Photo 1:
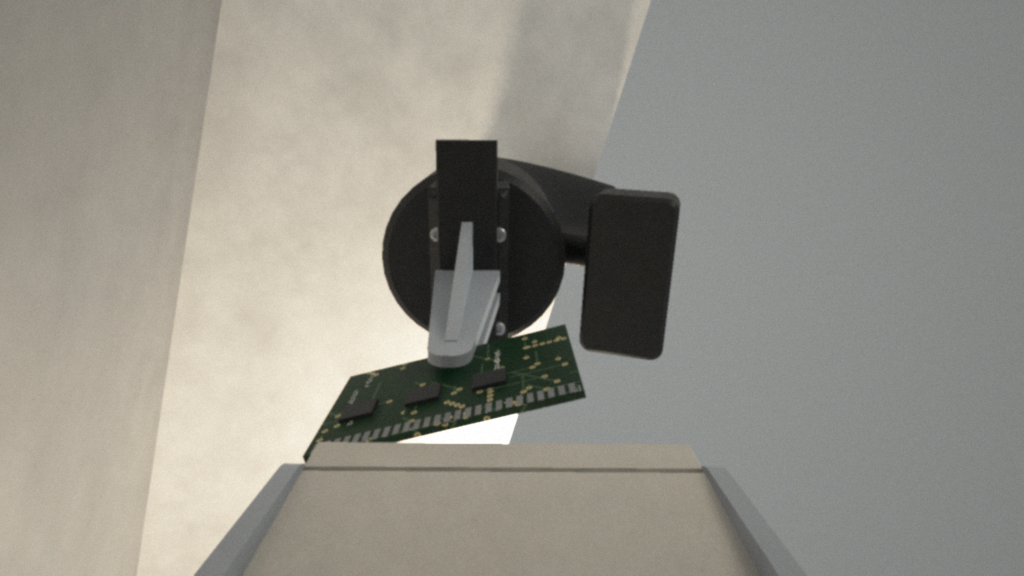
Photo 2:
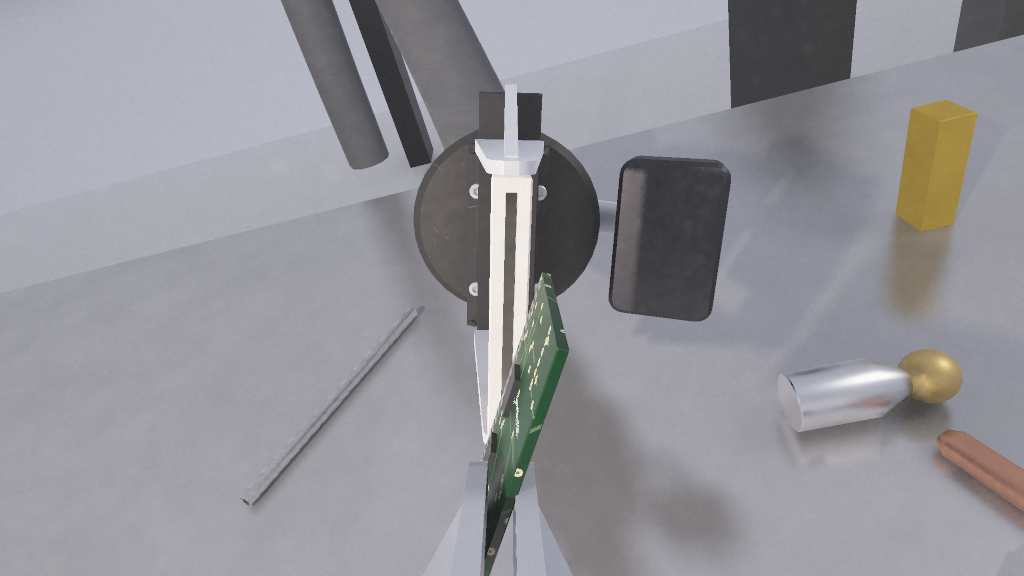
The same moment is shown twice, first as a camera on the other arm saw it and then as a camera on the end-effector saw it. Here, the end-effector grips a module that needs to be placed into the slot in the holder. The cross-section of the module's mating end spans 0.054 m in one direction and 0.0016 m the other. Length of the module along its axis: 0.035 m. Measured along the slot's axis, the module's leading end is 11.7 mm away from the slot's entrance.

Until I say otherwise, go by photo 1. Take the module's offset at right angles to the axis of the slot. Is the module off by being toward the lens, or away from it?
Away from the lens, 1.7 mm.

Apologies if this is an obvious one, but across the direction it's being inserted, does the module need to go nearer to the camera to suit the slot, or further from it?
nearer

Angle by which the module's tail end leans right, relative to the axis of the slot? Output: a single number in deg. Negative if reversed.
0

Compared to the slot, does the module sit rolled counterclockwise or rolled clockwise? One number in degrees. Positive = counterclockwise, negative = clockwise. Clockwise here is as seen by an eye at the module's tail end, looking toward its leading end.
-15

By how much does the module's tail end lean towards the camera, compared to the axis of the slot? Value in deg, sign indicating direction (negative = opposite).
0

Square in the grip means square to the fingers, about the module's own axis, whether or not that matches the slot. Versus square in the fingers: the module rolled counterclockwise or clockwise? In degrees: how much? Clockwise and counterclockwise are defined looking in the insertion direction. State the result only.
clockwise, 15°
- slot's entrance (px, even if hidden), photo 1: [504, 463]
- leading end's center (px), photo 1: [442, 428]
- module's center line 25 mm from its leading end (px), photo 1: [454, 370]
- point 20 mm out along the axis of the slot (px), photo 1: [504, 404]
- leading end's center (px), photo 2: [504, 400]
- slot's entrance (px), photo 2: [508, 324]
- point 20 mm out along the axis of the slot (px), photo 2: [508, 364]
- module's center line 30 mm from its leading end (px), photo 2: [502, 500]
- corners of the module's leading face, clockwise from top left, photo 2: [540, 275], [549, 277], [472, 509], [465, 507]
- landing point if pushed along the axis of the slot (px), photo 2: [504, 374]
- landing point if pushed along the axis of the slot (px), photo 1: [434, 465]
